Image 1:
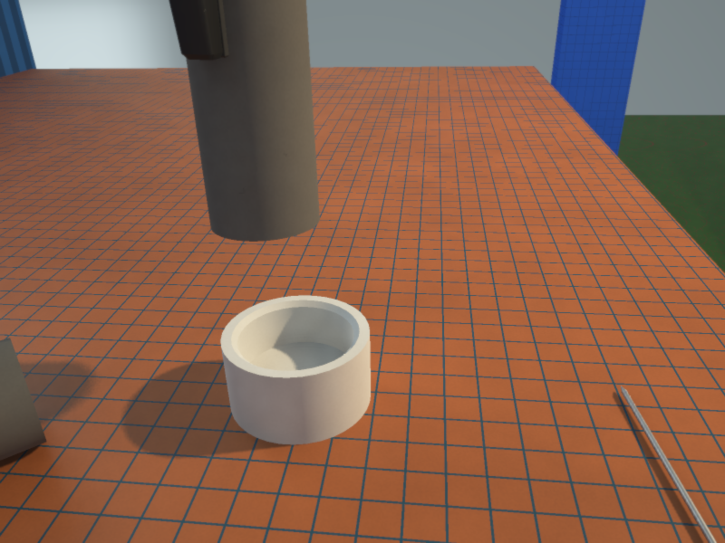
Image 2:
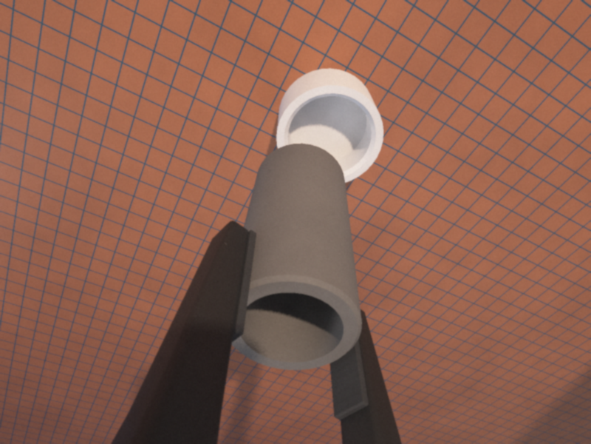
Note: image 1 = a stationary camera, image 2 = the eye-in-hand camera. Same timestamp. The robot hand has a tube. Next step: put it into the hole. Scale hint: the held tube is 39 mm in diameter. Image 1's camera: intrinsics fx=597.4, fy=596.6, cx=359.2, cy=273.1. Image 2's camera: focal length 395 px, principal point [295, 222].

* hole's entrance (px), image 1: [295, 332]
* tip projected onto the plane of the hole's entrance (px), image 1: [275, 314]
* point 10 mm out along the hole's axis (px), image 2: [331, 147]
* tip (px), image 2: [300, 184]
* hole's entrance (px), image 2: [329, 139]
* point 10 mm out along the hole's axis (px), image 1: [293, 309]
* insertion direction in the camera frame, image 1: [0.02, 0.89, 0.46]
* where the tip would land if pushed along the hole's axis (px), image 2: [299, 146]
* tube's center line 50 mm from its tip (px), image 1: [250, 76]
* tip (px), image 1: [265, 221]
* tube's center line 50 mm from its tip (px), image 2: [295, 258]
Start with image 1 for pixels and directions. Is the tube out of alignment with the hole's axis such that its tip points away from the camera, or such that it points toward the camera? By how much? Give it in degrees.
toward, 2.5°
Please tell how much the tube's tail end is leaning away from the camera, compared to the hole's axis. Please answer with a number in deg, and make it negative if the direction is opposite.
2.5
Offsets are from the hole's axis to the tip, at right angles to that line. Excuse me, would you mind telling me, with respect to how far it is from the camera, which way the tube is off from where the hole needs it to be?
Too far from the camera
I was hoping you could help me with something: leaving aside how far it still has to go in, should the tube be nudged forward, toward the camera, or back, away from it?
forward
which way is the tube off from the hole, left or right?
left
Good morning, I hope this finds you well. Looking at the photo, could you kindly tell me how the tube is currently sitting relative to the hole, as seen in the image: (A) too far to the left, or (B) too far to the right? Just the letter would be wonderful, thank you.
A
